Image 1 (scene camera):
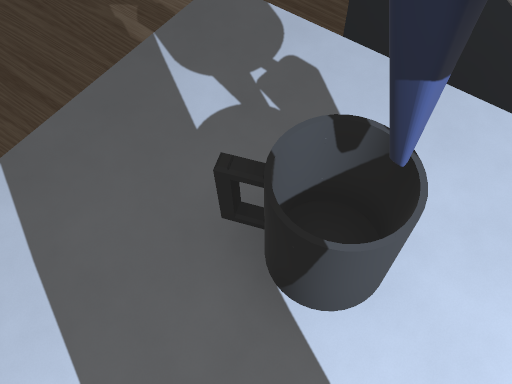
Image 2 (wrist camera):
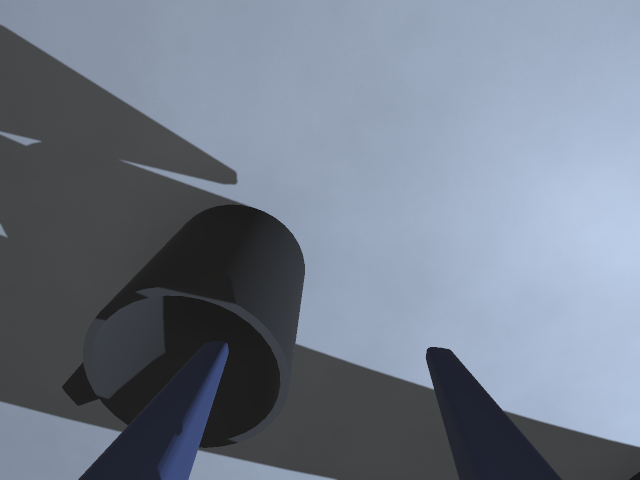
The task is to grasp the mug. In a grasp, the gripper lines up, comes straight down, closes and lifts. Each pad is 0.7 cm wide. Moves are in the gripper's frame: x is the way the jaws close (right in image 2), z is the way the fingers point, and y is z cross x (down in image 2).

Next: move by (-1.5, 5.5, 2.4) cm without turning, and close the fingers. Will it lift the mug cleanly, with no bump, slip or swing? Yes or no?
No

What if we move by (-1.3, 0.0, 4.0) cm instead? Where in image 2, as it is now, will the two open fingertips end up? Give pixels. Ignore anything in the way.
(221, 286) and (375, 290)

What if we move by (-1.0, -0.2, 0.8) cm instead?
(206, 327) and (394, 332)

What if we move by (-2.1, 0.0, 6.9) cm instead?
(220, 256) and (352, 259)
